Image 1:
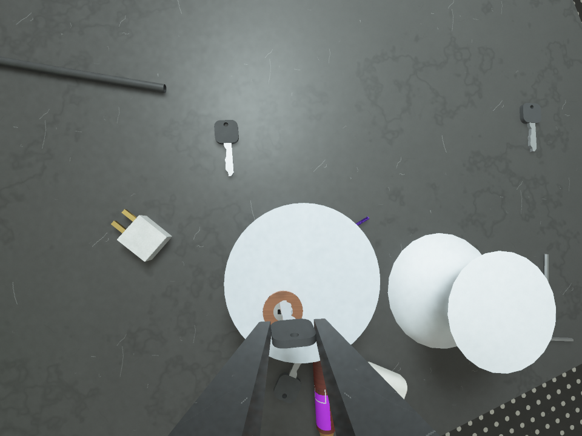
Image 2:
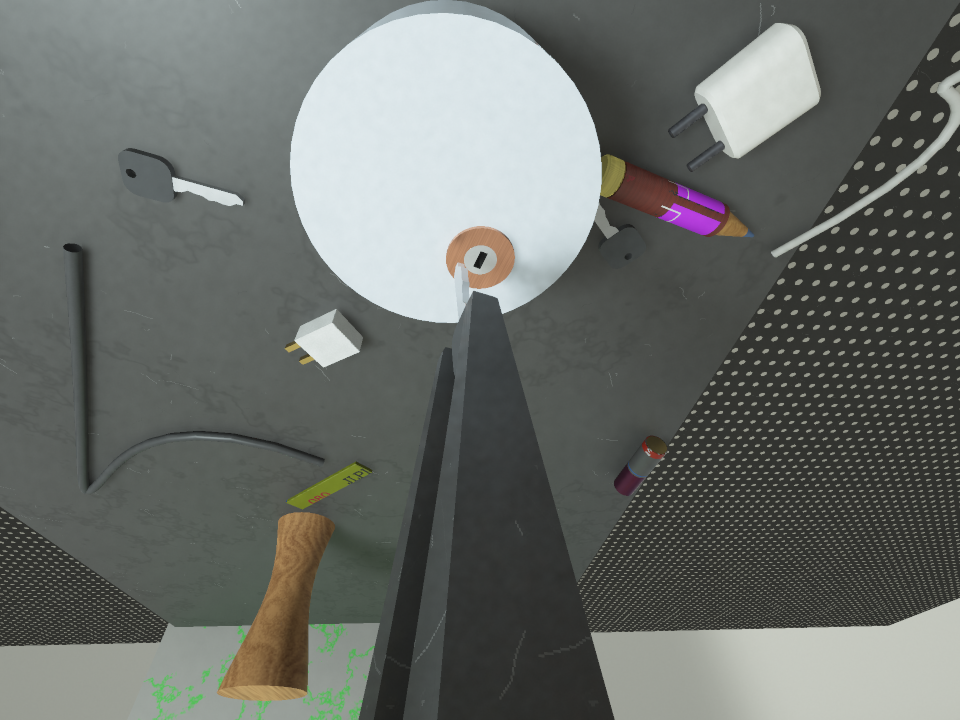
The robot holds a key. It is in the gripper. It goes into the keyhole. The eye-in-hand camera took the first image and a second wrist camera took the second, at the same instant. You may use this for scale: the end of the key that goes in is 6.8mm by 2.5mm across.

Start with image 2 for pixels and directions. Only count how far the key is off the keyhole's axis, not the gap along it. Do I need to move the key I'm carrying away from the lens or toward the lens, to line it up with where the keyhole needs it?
I need to move it away from the lens.
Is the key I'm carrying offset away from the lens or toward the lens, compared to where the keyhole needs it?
It's offset toward the lens.
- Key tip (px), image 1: [284, 302]
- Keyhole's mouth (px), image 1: [283, 311]
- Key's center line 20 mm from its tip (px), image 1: [288, 315]
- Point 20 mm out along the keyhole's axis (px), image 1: [286, 323]
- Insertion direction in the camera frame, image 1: [-0.11, 0.06, 0.99]
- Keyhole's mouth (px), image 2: [480, 260]
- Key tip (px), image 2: [459, 265]
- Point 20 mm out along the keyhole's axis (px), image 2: [483, 289]
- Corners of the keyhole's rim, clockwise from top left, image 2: [480, 251], [487, 253], [480, 269], [473, 266]
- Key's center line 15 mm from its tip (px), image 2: [463, 289]
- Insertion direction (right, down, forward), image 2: [-0.04, -0.68, 0.73]
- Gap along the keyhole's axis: 9.5 mm
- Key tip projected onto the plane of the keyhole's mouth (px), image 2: [459, 252]
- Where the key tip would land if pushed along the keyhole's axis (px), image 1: [283, 298]
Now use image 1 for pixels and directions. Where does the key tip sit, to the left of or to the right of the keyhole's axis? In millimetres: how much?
2.7 mm right
